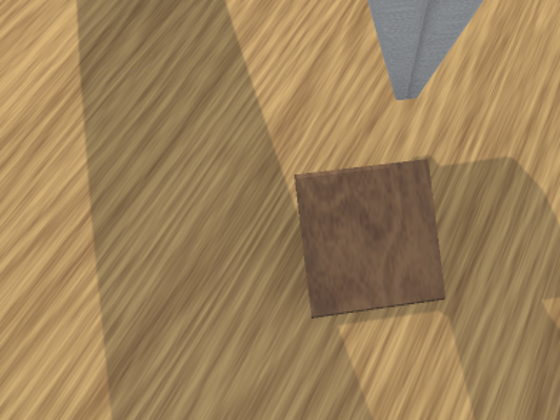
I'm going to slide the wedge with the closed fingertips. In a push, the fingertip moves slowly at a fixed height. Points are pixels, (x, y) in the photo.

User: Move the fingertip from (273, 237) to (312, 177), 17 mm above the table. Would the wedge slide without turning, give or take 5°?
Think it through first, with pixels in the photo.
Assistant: In the photo, it goes mostly up.
The center of mass is at (367, 225). Projected to the push's height, it's at (367, 219).
The push's line passes left of the center of mass.
Pushing up, left of the center of mass, turns it clockwise.
Answer: No.
